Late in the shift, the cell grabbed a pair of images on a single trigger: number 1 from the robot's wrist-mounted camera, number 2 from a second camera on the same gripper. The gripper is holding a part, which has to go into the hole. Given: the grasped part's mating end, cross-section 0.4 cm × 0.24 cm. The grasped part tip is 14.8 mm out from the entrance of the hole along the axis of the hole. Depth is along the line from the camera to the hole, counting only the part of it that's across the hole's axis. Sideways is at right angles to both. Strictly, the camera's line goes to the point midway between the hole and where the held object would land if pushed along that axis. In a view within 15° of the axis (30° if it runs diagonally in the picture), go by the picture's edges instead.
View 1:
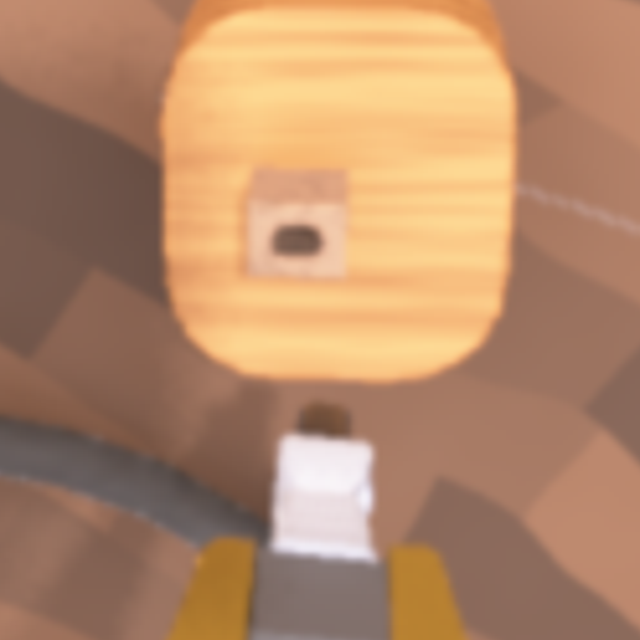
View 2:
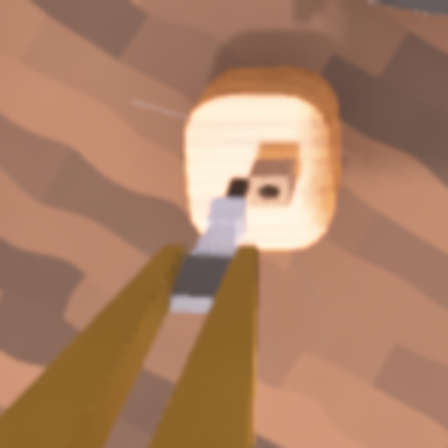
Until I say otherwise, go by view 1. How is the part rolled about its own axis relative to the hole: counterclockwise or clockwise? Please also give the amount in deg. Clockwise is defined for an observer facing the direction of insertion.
5.4 degrees clockwise

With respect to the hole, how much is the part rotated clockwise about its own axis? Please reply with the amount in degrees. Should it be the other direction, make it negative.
+5.4

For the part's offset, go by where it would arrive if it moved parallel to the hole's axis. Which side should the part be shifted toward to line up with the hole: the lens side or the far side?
the lens side

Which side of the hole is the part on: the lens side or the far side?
the far side

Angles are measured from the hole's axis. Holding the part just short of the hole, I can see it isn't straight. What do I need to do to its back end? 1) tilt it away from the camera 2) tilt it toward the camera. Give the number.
1

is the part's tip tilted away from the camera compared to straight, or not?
yes
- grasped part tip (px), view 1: [324, 417]
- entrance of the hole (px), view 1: [297, 243]
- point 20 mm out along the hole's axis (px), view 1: [290, 345]
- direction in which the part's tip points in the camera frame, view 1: [0.04, -0.40, 0.92]
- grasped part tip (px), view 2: [240, 182]
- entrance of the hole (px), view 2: [268, 192]
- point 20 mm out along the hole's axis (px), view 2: [252, 237]
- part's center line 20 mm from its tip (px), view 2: [220, 240]
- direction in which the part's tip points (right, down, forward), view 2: [0.00, -0.35, 0.94]
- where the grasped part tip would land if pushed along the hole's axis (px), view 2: [253, 151]
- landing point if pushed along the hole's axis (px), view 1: [326, 337]

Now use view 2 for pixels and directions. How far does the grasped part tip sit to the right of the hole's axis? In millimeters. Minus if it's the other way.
-5.6

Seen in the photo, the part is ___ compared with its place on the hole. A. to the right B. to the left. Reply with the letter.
B
